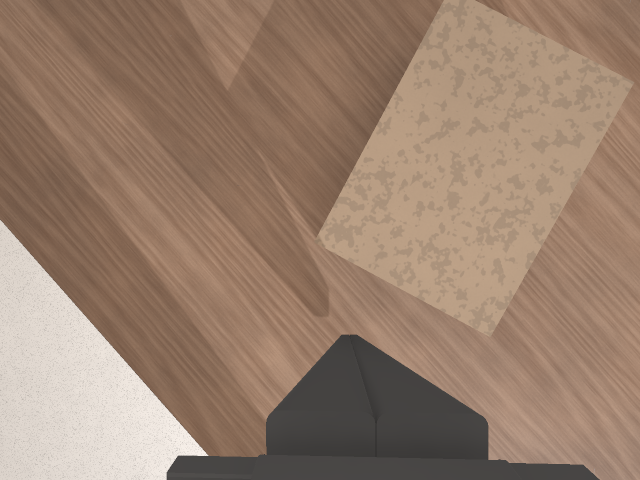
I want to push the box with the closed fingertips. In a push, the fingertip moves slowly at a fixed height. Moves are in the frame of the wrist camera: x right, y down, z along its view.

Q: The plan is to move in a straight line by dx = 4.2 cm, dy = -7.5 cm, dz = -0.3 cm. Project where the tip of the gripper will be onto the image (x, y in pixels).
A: (428, 208)

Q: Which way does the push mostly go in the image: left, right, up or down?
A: up

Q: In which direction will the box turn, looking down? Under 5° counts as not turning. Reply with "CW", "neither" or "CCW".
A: neither

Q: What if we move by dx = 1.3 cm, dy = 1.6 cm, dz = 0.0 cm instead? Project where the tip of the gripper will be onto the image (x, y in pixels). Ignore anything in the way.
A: (373, 378)

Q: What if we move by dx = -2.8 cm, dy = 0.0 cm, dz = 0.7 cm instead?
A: (297, 343)

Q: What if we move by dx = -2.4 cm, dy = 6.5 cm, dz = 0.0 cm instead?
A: (304, 469)

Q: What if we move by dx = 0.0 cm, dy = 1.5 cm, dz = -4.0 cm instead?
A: (358, 419)
